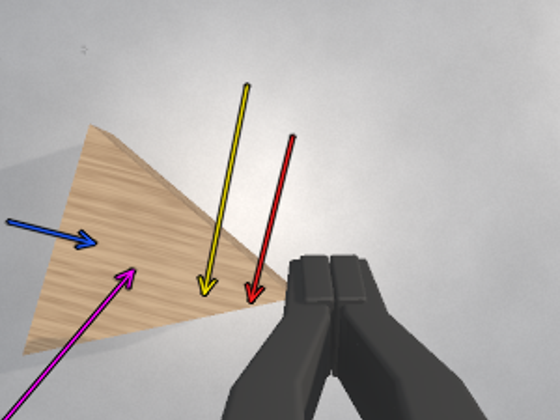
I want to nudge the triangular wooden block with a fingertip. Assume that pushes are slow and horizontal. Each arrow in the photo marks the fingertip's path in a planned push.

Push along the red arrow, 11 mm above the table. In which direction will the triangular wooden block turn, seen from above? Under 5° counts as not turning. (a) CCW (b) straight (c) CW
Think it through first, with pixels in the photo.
The push goes from (292, 136) to (251, 300).
In the photo, it goes mostly down.
The center of mass is at (145, 253).
The push's line passes right of the center of mass.
Pushing down, right of the center of mass, turns it clockwise.
Answer: c
